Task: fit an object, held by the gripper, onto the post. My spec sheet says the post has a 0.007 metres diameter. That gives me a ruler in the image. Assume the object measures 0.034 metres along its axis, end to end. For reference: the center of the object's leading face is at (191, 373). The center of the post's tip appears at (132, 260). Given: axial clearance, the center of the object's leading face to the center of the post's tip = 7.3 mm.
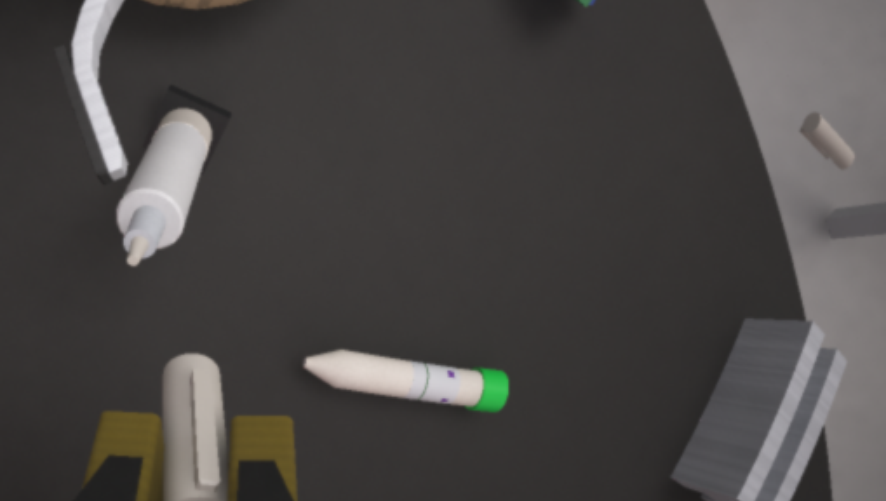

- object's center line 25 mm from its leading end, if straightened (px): (171, 474)
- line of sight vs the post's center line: 34°

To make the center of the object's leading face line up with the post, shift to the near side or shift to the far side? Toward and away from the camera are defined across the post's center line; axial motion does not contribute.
near side

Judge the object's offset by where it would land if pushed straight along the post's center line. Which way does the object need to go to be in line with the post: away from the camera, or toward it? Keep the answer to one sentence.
It needs to go toward the camera.

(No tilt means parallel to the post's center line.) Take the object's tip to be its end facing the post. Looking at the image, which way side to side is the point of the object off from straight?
Left

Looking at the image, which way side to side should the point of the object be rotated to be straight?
Right
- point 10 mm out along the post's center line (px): (120, 291)
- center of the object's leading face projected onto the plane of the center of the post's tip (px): (196, 349)
